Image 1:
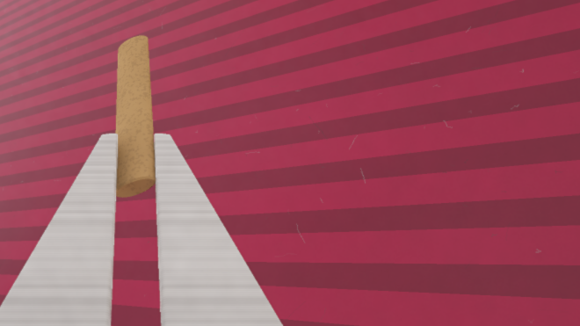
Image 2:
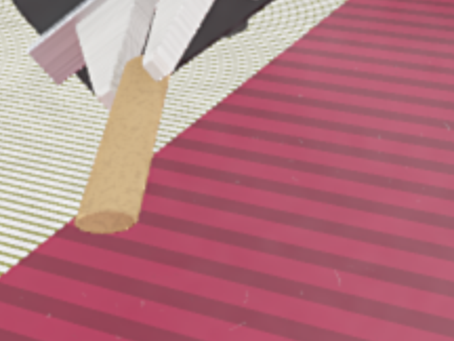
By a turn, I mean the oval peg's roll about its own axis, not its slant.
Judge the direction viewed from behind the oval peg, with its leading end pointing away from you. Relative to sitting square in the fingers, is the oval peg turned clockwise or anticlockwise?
Anticlockwise
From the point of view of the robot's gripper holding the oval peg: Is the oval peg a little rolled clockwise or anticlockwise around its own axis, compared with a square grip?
Anticlockwise
